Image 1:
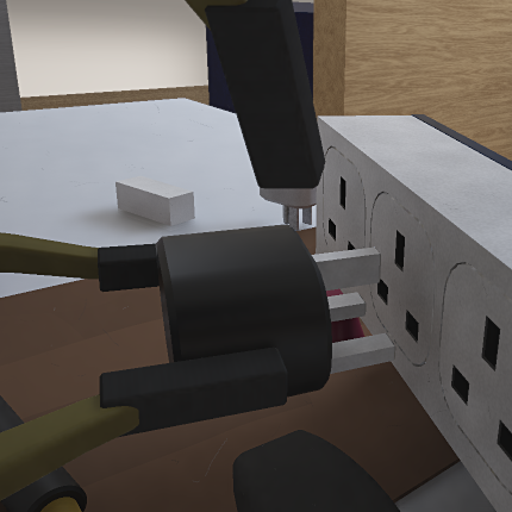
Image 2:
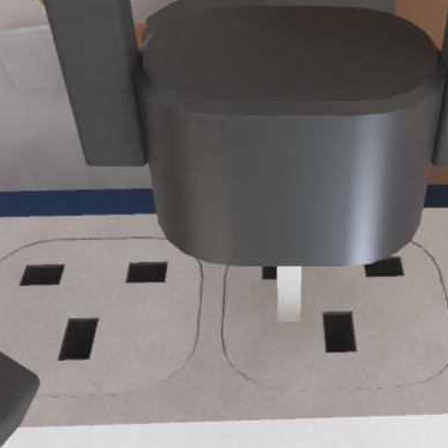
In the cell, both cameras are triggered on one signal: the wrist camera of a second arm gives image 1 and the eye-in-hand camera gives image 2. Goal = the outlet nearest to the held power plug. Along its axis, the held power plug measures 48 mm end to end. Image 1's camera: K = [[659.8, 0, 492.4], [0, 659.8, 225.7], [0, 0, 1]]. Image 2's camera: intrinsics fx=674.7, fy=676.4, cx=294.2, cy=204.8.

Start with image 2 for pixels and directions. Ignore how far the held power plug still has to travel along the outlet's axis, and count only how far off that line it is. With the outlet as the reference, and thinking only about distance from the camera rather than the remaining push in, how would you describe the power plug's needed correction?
Further from the camera

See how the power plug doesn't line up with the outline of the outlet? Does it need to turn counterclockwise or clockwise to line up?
counterclockwise

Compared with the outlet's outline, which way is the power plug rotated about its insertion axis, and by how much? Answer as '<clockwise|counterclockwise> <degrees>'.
clockwise 1.9

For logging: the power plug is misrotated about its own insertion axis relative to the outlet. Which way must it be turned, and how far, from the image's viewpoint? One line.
counterclockwise 1.9 degrees

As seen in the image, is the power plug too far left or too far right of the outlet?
Too far left

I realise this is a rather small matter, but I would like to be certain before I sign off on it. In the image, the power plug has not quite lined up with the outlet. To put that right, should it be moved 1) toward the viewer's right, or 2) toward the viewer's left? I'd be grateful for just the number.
1

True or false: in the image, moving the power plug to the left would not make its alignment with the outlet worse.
False
